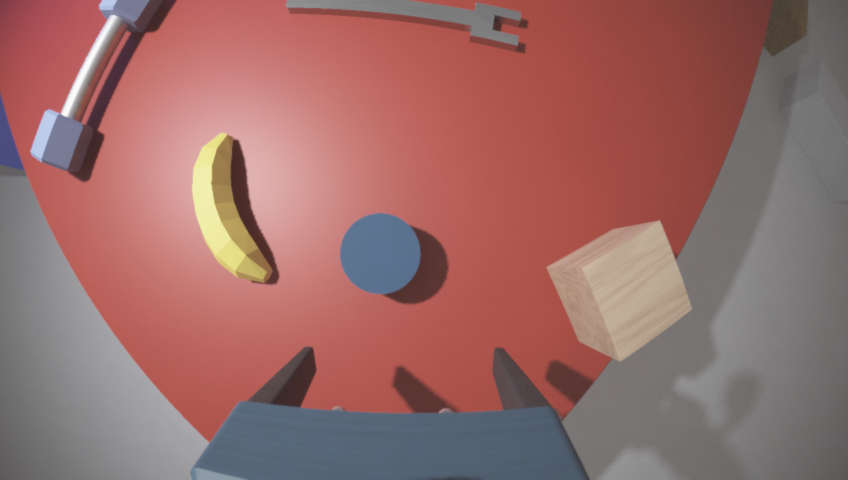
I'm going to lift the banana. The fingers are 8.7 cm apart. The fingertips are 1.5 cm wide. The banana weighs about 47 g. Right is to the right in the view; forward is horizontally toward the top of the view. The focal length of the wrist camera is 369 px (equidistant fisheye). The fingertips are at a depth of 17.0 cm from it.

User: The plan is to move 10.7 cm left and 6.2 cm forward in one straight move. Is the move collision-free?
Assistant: Yes.

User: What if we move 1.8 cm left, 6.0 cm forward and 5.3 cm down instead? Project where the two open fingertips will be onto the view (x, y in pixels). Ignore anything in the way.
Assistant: (310, 243) and (448, 243)

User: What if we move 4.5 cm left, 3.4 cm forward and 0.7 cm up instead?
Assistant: (226, 289) and (398, 293)
